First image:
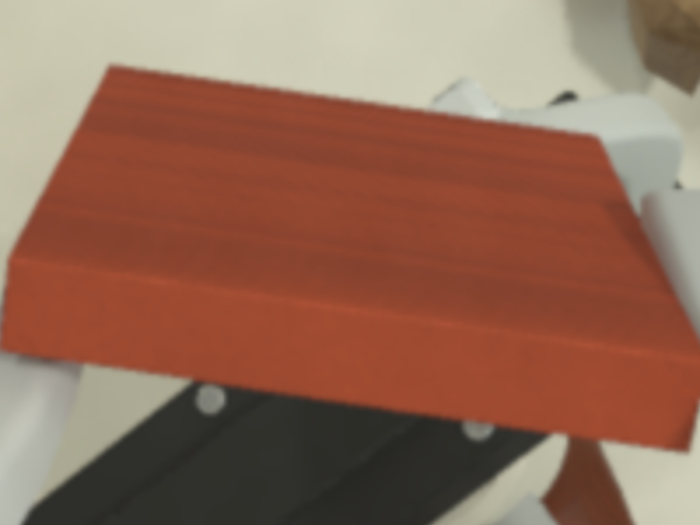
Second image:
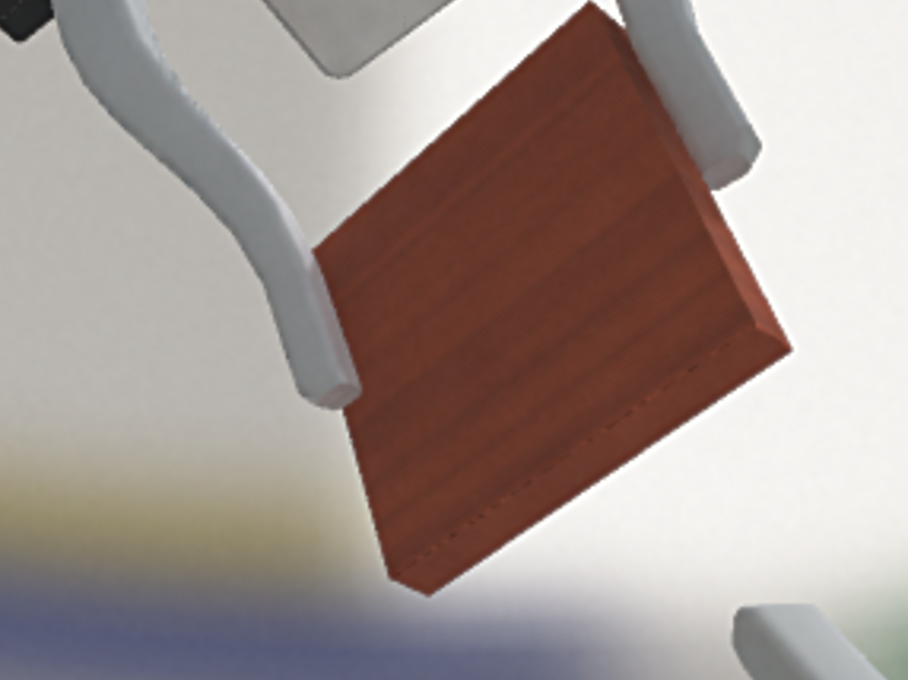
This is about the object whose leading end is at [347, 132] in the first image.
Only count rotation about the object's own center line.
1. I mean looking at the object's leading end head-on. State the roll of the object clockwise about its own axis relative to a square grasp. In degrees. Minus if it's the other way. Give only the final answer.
-12

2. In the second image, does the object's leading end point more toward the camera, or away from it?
Toward
